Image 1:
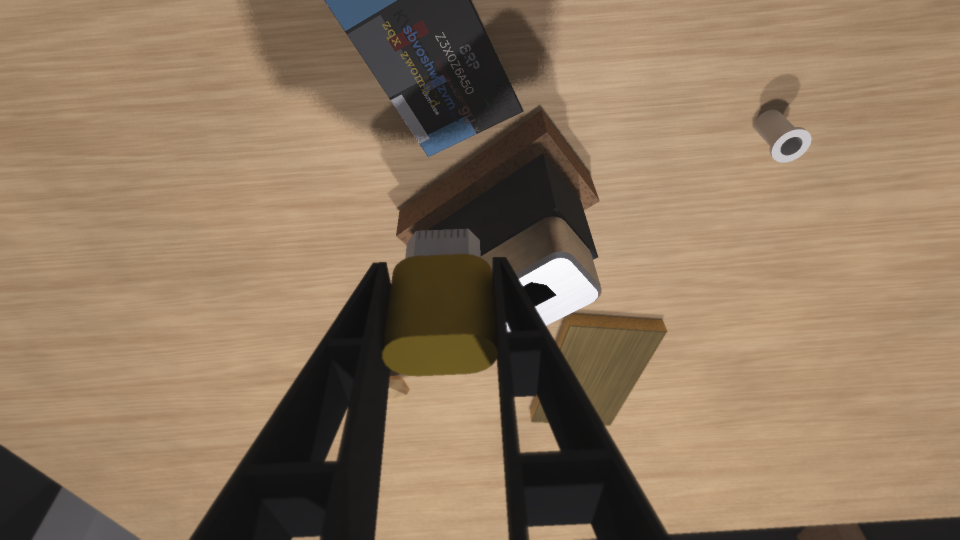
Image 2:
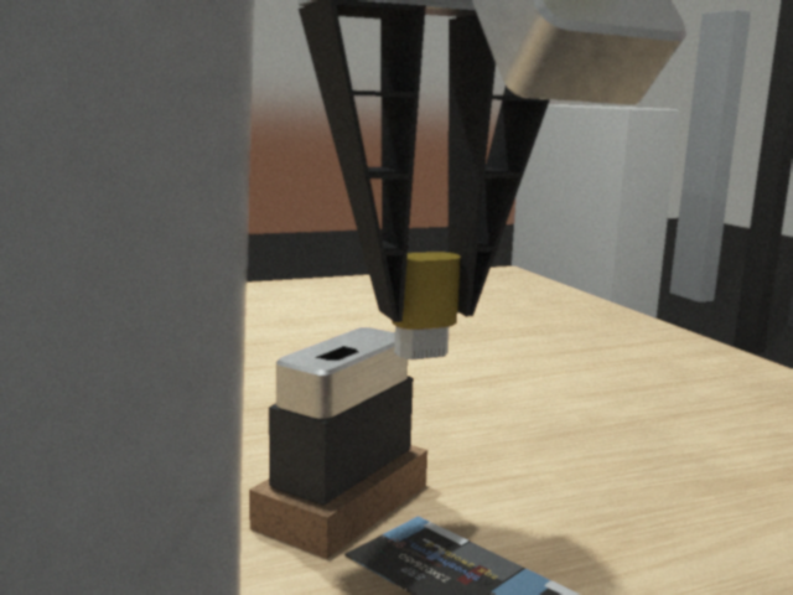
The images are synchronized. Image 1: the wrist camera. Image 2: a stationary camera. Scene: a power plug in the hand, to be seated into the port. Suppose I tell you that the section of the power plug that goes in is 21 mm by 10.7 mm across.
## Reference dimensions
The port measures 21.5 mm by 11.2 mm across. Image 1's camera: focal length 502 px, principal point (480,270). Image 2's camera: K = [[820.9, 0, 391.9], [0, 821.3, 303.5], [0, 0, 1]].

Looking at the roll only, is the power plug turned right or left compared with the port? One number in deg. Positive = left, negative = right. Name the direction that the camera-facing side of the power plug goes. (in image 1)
-37

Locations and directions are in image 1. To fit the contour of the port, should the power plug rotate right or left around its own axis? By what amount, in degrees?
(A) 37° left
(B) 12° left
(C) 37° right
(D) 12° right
A

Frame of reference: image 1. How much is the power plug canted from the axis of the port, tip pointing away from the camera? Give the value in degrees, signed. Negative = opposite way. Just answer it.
0

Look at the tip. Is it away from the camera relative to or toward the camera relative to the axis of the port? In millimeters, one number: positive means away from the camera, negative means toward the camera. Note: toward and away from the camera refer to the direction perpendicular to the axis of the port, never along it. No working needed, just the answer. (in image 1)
-34.6

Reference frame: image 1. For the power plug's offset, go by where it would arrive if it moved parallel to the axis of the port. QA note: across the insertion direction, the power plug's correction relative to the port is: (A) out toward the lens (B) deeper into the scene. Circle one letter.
B
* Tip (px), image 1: (443,243)
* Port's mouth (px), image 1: (522,300)
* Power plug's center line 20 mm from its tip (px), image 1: (442,293)
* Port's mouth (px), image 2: (339,353)
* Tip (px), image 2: (423,354)
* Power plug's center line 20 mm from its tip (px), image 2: (425,306)
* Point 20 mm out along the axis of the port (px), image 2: (339,309)
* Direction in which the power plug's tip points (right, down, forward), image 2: [-0.03, 0.97, 0.24]
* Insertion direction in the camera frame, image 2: [-0.03, 0.97, 0.24]
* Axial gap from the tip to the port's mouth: 7.9 mm
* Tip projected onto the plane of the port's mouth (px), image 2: (422,373)
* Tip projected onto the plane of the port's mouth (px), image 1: (444,226)
